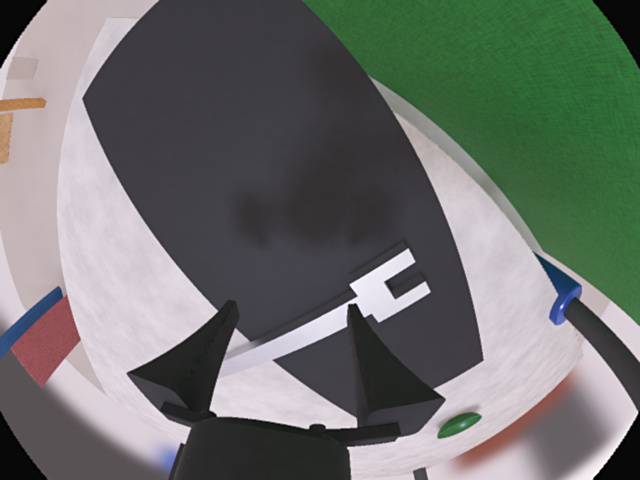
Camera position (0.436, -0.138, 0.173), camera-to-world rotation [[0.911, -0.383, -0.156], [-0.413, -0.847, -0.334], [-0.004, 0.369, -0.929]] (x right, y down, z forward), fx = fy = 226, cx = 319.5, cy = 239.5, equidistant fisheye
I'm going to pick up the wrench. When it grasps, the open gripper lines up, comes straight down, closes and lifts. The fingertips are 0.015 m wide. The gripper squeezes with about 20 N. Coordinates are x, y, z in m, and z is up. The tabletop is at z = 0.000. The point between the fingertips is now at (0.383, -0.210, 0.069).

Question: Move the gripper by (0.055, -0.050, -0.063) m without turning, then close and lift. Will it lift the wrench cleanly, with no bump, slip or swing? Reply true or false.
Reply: false
